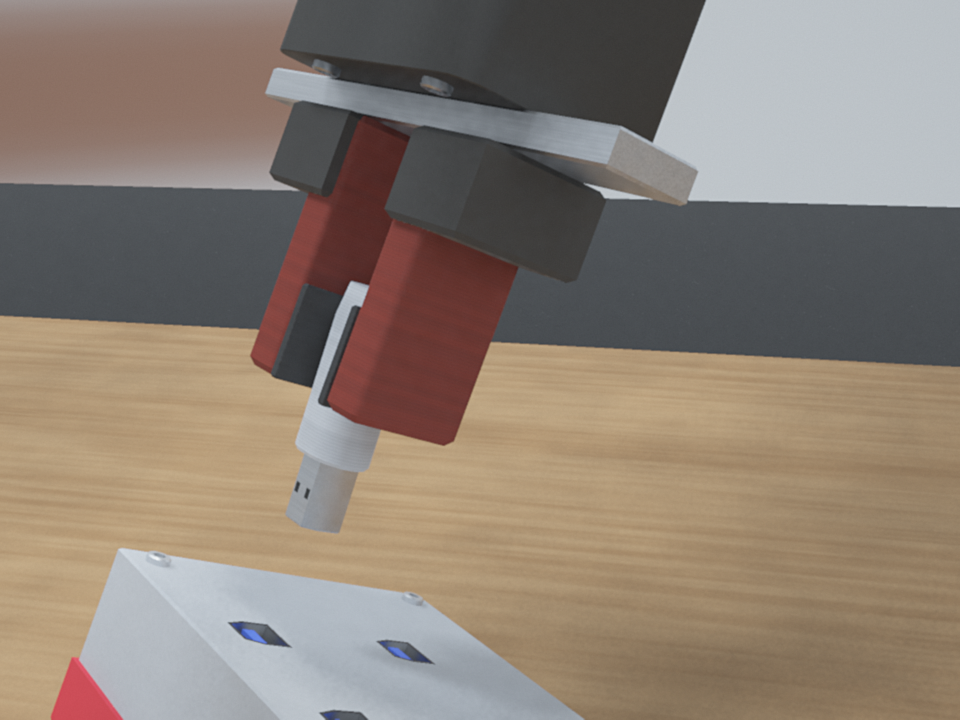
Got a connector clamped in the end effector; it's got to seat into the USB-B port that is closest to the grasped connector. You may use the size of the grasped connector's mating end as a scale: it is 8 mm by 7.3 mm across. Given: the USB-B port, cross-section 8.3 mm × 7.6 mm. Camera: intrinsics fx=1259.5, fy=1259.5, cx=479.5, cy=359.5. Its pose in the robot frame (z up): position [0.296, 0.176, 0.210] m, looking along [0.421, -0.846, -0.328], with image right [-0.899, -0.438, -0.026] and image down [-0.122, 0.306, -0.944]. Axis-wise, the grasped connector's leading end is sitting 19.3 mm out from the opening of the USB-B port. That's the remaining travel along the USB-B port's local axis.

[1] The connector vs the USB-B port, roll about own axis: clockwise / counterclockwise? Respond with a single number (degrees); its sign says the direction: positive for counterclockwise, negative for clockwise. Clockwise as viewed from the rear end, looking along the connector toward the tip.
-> 1

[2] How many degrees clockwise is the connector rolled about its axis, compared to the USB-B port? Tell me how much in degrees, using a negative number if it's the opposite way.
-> -1

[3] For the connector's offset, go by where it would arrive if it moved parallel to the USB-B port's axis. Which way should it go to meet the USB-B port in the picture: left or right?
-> Left

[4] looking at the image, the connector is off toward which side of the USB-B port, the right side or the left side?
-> the right side

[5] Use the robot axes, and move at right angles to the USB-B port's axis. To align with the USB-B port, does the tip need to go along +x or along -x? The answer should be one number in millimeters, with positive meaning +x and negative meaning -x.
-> -1.3

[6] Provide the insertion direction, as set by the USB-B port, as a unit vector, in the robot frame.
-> [0.22, 0.40, -0.89]

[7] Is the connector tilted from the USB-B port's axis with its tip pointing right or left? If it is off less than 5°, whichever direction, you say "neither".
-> neither

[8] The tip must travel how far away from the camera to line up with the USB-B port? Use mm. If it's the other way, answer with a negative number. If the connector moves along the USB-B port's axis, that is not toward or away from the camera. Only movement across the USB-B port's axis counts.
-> -6.0

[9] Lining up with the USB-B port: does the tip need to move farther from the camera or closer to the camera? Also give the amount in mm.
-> 6.0 mm closer

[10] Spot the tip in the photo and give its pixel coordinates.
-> (310, 523)

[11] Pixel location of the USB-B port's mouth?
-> (257, 633)

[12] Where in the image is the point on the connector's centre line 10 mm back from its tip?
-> (327, 469)

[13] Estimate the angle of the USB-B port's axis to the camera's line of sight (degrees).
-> 72

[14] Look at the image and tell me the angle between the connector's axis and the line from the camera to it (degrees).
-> 76

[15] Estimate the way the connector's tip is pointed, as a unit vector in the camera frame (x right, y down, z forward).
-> [-0.31, 0.95, 0.08]

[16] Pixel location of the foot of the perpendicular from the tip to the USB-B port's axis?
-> (296, 527)

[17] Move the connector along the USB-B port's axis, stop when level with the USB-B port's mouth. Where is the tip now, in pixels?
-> (272, 626)
